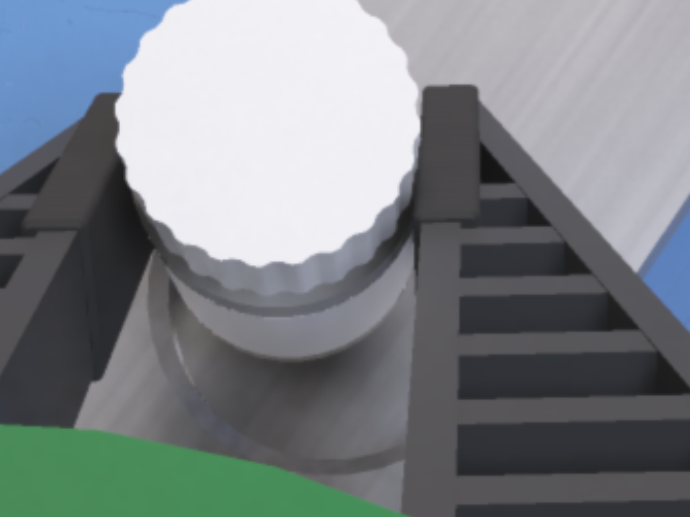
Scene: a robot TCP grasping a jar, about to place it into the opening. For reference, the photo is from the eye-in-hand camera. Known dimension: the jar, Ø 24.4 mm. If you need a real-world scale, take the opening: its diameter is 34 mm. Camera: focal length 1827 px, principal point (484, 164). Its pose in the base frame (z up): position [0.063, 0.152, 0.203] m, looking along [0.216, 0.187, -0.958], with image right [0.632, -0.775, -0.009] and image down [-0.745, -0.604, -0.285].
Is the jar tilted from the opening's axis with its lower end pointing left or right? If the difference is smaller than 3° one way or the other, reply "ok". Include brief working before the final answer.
Lower end at (293, 243)
30 mm back along its center line: (278, 169)
If it were straight, that would be at (255, 157)
The difference has a component of 23.8 px right
At about 11.82 px/mm, that's 23.8 / 11.82 = 2.0 mm
Its rear end leans asin(2.0 / 30) = 4° that way, so its lower end points left
Answer: left
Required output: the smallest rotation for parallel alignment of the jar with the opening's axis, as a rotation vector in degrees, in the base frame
[-4, -1, 0]
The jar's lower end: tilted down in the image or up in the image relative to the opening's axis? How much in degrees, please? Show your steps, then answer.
Lower end at (293, 243)
30 mm back along its center line: (278, 169)
If it were straight, that would be at (255, 157)
The difference has a component of 11.6 px down in the image
At about 11.34 px/mm, that's 11.6 / 11.34 = 1.0 mm
Its rear end leans asin(1.0 / 30) = 2° that way, so its lower end points up in the image
Answer: up, 2°
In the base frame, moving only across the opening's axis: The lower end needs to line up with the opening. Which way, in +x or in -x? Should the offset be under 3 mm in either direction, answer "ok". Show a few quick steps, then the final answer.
Move right ≈ 3.8 mm, along [0.63, -0.78, 0.00]
Move down in the image ≈ 4.0 mm, along [-0.78, -0.63, 0.00]
x: 3.8 × 0.63 + 4.0 × -0.78 = -0.7 mm
Answer: ok
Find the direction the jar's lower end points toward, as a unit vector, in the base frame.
[-0.02, 0.07, -1.00]
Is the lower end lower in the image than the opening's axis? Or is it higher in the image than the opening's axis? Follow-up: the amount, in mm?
higher, 4.0 mm
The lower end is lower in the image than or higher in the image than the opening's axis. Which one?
higher
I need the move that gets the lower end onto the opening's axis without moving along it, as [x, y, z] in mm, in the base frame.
[-0.7, -5.5, 0.0]
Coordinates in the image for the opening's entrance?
(333, 288)
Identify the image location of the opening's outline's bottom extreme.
(329, 456)
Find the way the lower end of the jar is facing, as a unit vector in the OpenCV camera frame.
[-0.06, 0.25, 0.97]
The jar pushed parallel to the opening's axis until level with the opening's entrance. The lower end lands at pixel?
(296, 250)
